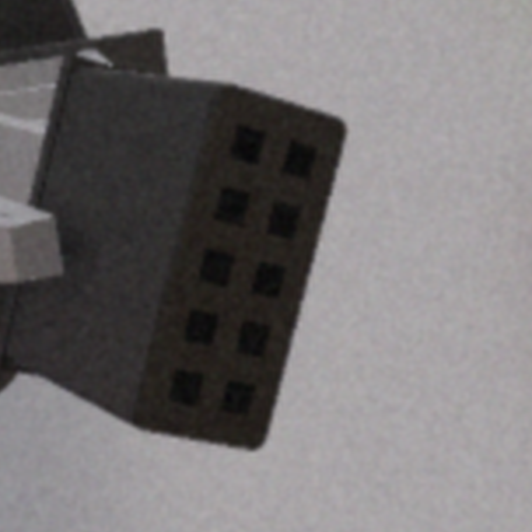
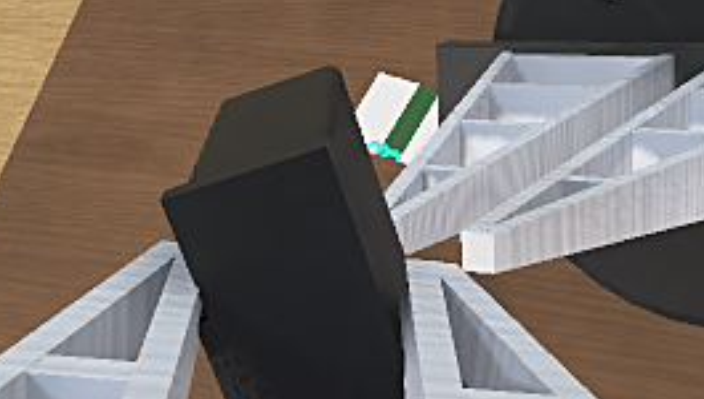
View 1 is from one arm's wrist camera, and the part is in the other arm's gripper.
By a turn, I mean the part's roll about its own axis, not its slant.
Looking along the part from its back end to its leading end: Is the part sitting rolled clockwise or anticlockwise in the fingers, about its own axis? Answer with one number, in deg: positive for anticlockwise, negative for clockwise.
24
